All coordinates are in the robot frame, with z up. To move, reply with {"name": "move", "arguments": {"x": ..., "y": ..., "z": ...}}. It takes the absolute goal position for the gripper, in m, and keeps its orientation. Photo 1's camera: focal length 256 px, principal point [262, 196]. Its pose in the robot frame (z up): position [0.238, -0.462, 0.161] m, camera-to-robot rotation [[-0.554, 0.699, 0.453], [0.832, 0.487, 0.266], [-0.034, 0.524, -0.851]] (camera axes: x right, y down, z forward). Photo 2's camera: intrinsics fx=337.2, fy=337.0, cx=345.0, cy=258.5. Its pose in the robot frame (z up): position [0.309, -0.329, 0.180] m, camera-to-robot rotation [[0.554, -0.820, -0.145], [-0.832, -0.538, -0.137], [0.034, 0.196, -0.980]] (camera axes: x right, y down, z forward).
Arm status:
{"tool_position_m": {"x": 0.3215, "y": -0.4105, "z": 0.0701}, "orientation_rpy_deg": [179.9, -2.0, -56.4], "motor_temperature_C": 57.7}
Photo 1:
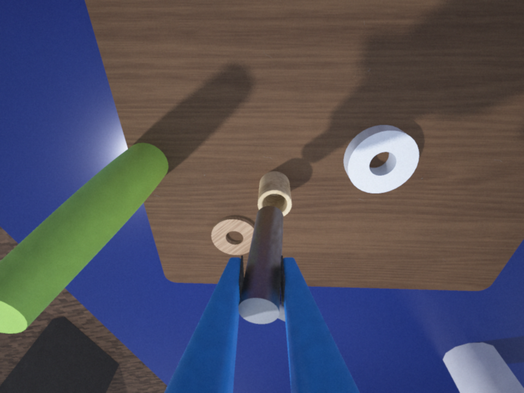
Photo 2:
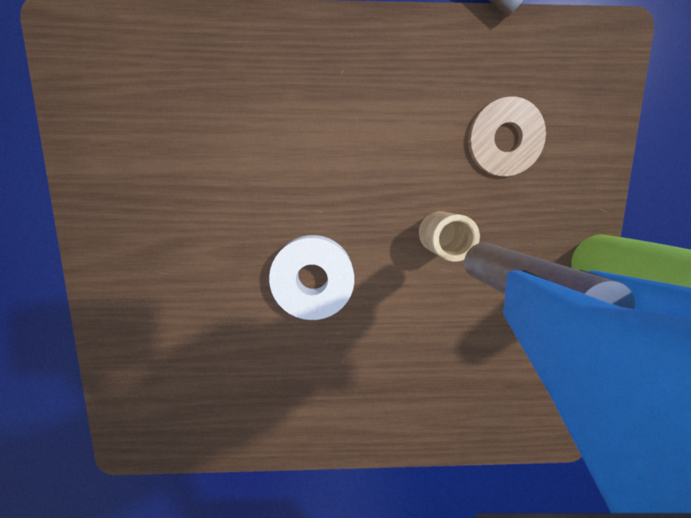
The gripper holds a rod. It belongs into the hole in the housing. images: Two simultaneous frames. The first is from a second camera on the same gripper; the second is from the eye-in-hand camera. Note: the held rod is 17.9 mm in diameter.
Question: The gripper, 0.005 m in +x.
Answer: {"name": "move", "arguments": {"x": 0.3265, "y": -0.4105, "z": 0.0701}}
